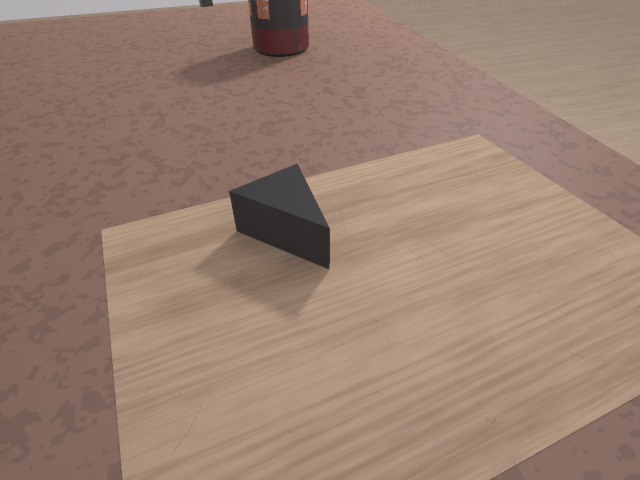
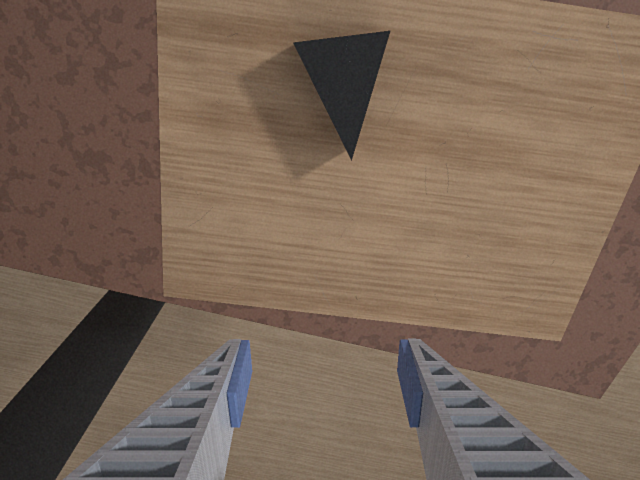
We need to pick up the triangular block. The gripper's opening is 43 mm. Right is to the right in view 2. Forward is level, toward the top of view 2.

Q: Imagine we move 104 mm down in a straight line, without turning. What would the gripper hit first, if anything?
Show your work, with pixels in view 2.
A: Path of the gripper's tip: (324, 355) to (323, 222)
Height above the table: 178 mm to 74 mm
Nothing is in the way.
Answer: Nothing
